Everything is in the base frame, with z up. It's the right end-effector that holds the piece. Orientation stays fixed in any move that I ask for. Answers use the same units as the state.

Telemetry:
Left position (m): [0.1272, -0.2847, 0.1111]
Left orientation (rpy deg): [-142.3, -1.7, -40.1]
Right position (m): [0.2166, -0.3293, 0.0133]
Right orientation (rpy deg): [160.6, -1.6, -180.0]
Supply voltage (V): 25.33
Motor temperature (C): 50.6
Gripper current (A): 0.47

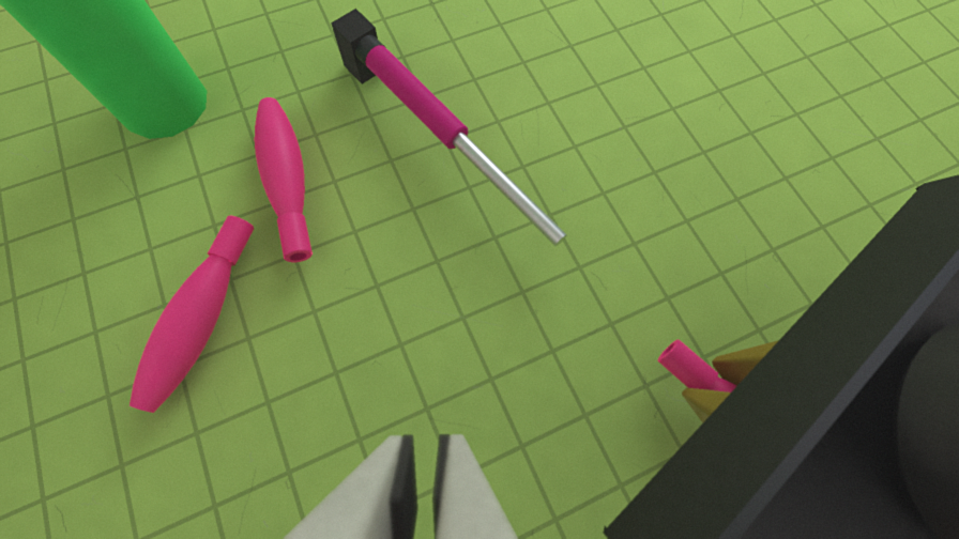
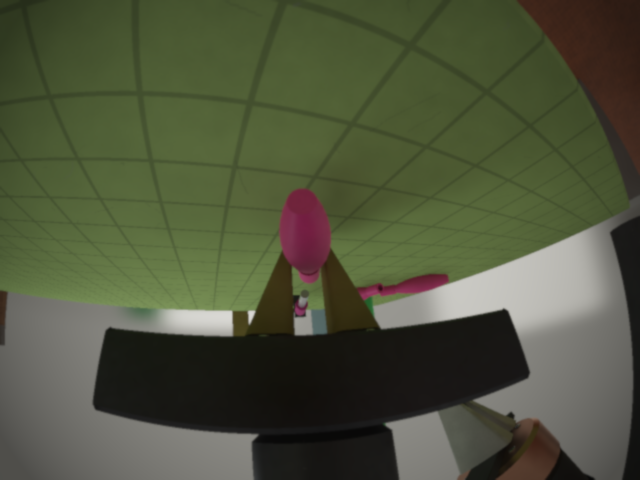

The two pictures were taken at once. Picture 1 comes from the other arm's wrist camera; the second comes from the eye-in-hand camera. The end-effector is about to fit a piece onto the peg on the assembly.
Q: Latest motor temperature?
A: 50.6 C
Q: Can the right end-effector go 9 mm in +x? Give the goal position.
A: [0.2256, -0.3293, 0.0133]
